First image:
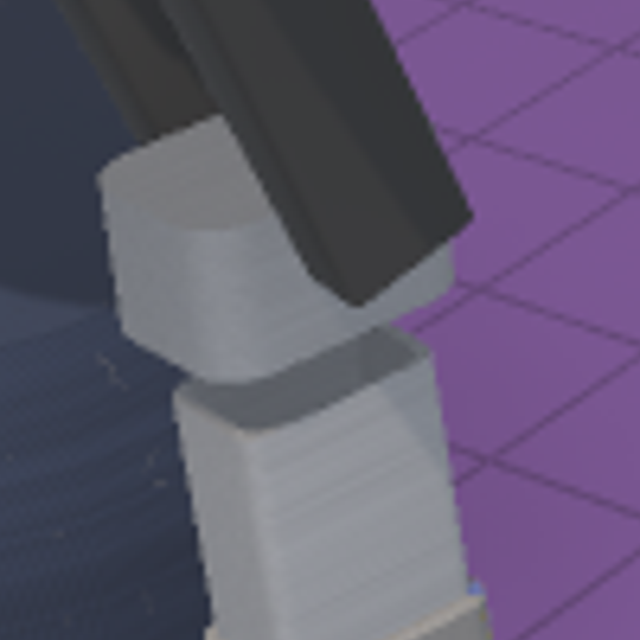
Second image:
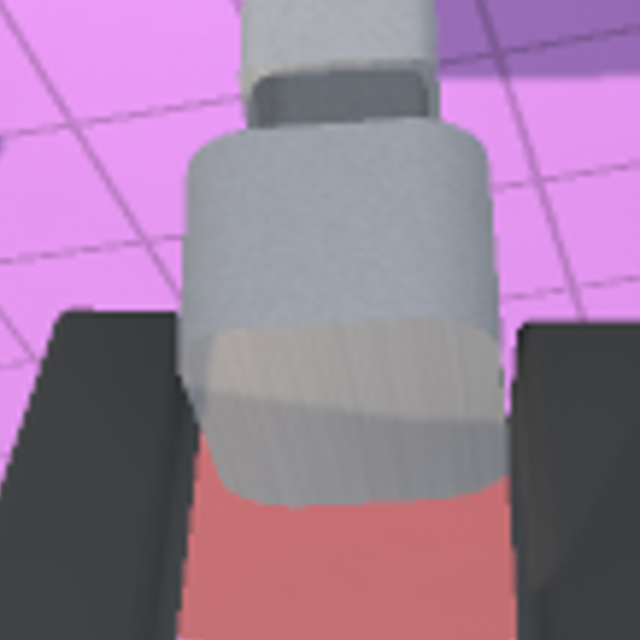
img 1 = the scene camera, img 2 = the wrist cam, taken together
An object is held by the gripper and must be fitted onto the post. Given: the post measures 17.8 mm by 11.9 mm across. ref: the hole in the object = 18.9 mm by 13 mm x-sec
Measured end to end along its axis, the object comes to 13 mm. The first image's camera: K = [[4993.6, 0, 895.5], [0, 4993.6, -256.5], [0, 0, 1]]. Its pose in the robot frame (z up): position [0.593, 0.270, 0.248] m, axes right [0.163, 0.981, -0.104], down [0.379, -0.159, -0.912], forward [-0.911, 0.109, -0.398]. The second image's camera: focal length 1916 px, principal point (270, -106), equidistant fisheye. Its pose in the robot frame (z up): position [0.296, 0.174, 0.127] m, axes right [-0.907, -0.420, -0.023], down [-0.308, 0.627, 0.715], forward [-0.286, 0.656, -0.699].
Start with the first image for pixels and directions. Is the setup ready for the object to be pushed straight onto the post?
Not yet. Turn the object 3° clockwise, as seen from its back end. Then slide it straight on.

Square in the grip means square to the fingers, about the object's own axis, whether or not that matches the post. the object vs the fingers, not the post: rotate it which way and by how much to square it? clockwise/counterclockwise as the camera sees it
clockwise, 6°

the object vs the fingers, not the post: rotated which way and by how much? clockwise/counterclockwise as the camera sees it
counterclockwise, 6°

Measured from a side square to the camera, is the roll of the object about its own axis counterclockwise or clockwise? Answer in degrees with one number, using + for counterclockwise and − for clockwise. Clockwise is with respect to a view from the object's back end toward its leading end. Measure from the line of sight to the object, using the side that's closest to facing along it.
+32

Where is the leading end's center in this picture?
(288, 304)

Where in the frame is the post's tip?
(301, 372)

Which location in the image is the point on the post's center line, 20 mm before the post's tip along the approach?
(261, 144)

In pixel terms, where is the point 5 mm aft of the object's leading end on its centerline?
(281, 246)

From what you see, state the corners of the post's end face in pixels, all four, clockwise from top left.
(163, 391), (355, 301), (439, 352), (246, 446)

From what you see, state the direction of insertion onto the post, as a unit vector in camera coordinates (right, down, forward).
[0.10, 0.91, 0.40]

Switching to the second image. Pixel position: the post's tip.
(345, 150)

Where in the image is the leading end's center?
(349, 230)

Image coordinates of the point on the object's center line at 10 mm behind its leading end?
(351, 377)

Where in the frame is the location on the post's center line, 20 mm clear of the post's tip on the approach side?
(345, 435)

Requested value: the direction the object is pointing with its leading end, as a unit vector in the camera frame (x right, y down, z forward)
[0.01, -0.74, 0.67]

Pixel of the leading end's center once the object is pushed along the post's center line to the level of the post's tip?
(349, 151)

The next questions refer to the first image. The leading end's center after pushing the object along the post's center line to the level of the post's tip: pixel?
(300, 370)

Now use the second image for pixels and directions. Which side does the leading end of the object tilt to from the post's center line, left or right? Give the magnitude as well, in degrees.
left, 1°
